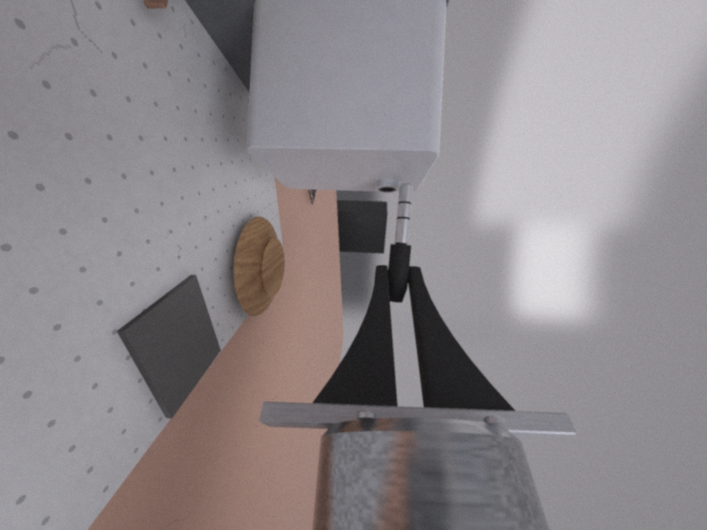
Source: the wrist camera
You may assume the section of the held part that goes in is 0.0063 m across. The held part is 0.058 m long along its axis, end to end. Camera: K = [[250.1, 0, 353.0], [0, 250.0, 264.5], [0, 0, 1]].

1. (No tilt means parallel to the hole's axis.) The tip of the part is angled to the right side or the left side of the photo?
It is angled to the right side.

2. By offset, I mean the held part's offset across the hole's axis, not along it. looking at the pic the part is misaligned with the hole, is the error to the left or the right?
to the right

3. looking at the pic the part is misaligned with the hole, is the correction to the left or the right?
to the left

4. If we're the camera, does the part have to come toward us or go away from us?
away from us

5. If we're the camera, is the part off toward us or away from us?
toward us
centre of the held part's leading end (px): [406, 184]
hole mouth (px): [387, 189]
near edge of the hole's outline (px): [387, 187]
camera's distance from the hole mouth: 14.1 cm
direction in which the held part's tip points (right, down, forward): [0.09, -1.00, 0.00]

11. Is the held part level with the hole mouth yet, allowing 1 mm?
yes
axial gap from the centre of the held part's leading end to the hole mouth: 0 mm
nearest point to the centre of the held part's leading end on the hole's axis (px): [387, 190]
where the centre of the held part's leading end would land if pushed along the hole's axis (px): [406, 184]
